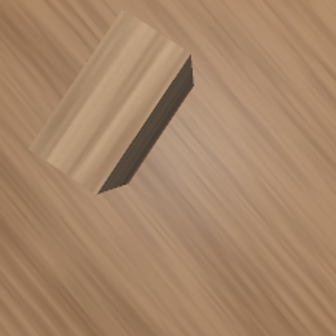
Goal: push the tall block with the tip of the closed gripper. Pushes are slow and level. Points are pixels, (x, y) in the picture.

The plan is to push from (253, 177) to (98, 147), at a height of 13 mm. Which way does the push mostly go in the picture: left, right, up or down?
left

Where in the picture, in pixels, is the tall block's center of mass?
(126, 111)

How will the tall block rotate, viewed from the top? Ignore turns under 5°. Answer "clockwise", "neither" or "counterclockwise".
clockwise
